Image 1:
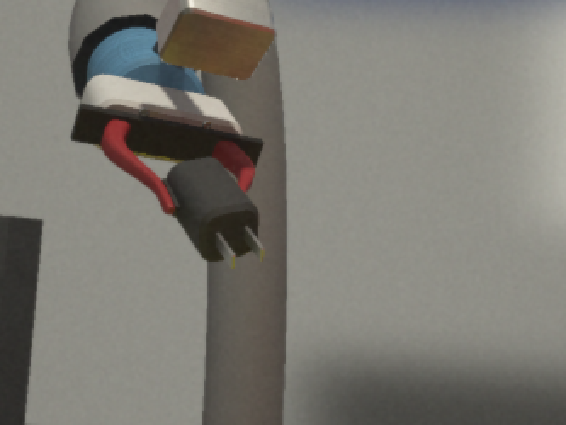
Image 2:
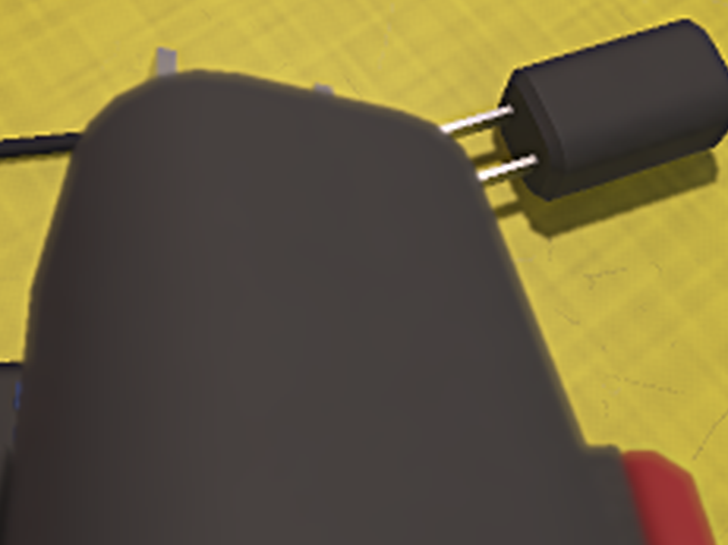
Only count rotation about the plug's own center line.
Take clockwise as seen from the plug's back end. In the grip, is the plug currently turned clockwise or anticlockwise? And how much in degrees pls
Clockwise, 18°

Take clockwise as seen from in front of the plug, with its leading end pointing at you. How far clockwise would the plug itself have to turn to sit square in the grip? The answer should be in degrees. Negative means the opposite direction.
18

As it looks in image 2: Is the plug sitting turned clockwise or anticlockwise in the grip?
Clockwise

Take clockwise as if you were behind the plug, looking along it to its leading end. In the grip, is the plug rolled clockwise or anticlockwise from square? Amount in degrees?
Clockwise, 18°
